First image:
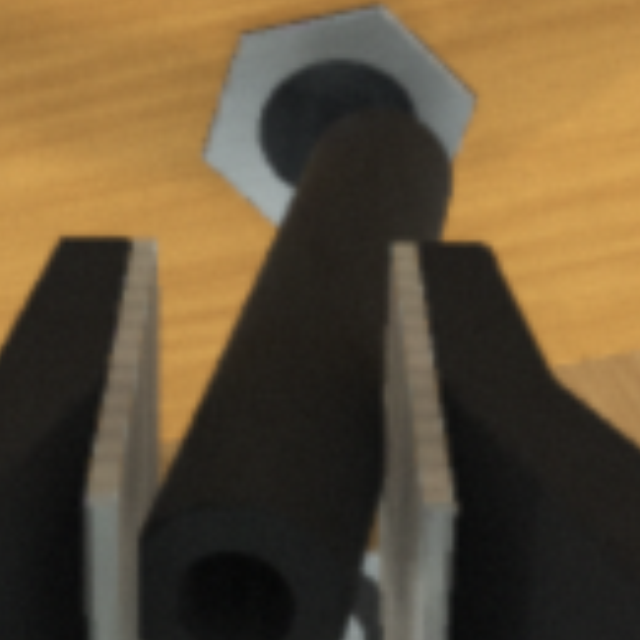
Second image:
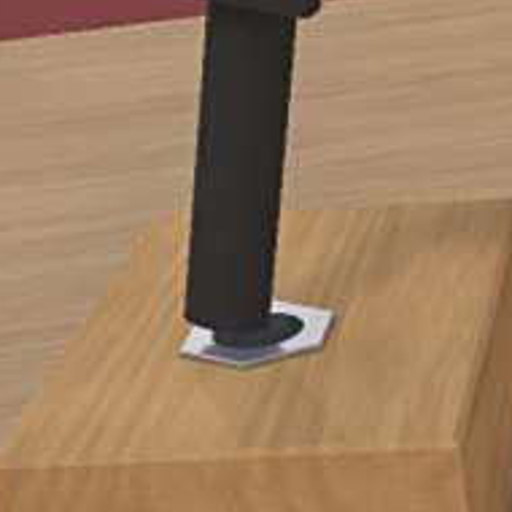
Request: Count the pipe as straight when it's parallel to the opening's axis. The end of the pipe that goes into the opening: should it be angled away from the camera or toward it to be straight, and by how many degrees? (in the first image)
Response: Toward the camera, 11°
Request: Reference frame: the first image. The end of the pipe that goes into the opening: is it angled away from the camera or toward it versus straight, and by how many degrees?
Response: Away from the camera, 11°
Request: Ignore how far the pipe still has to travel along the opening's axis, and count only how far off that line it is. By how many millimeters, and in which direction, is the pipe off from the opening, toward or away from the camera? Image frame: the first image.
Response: 3.4 mm away from the camera
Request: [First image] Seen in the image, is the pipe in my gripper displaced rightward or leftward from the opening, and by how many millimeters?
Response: Rightward, 3.6 mm
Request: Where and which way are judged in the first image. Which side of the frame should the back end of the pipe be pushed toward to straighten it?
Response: Right
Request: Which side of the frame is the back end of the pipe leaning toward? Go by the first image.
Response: Left
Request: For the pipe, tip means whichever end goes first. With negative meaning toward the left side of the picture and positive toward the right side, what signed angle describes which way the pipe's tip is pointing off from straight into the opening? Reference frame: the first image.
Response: +8°
